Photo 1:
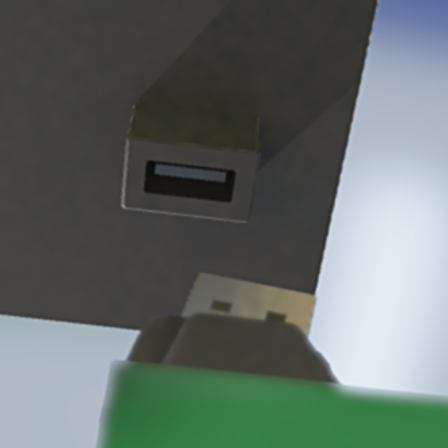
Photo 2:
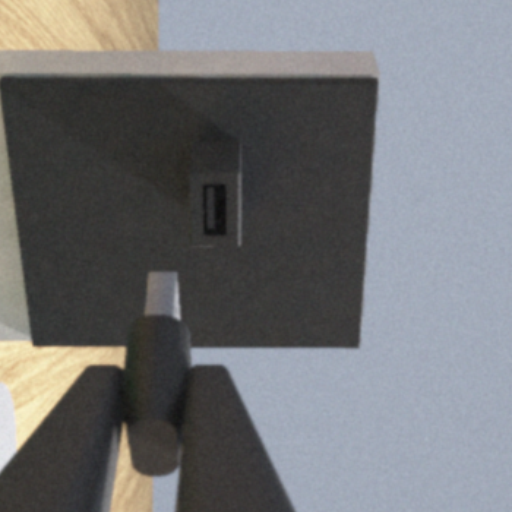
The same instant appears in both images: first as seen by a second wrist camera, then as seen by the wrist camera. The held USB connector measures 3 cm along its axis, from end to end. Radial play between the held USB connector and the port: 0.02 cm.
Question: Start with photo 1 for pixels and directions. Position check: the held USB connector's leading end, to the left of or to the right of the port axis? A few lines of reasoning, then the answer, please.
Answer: Tip at [254, 301], port at [189, 181]
Gap along the axis ≈ 41.8 mm
Pushed straight in, it lands at [249, 142]
Its miss has a component of 58.9 px right
Scale that way ≈ 7.39 px/mm
Offset = 58.9 / 7.39 = 8.0 mm
So: Right
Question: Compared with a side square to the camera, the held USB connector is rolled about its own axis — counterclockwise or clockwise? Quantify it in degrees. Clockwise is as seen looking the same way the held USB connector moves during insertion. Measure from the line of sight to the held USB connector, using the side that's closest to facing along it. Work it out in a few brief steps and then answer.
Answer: Across its tip, its midline runs from [196, 289] to [313, 314]
Square to the camera, that would run from [197, 283] to [311, 320]
So it's rolled about 7° counterclockwise
So: Counterclockwise, 7 degrees
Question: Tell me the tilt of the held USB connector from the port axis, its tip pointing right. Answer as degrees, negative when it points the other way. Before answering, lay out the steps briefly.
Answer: Tip at [254, 301]
10 mm back along its center line: [237, 356]
If it were straight, that would be at [256, 357]
The difference has a component of 19.3 px left
At about 10.83 px/mm, that's 19.3 / 10.83 = 1.8 mm
Its rear end leans asin(1.8 / 10) = 10° that way, so its tip points right
So: 10
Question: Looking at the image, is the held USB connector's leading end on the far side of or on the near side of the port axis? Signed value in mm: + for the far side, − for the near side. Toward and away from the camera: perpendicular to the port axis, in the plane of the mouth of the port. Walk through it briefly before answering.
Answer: Photo 1: tip at [254, 301], port at [189, 181]
Photo 2: tip at [164, 297], port at [214, 210]
Let g be the gap along the axis, d the offset away from photo 1's camera, and s the offset to the right in photo 1
s ≈ 8.0 mm
In photo 1 it looks 11.2 mm out along the axis: 0.41 g + 0.91 d - 0.06 s = 11.2
In photo 2 it looks 14.9 mm out along the axis: 0.5 g - 0.15 d - 0.85 s = 14.9
Solving: g = 41.6 mm, d = -5.9 mm
So: -5.9
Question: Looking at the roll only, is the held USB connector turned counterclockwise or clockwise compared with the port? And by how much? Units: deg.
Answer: 0 degrees
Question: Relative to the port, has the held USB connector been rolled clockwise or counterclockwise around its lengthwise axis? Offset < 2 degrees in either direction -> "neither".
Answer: neither
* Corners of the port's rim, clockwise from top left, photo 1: [146, 159], [236, 170], [231, 203], [143, 192]
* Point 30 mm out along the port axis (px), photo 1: [180, 291]
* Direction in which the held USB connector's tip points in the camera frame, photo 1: [0.22, -0.57, 0.79]
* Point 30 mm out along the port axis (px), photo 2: [208, 293]
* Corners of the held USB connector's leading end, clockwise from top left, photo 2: [148, 271], [176, 270], [180, 322], [153, 323]
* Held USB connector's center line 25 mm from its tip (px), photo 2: [155, 422]
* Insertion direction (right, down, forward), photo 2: [0.00, -0.46, 0.89]
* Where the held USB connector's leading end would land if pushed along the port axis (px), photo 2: [181, 178]
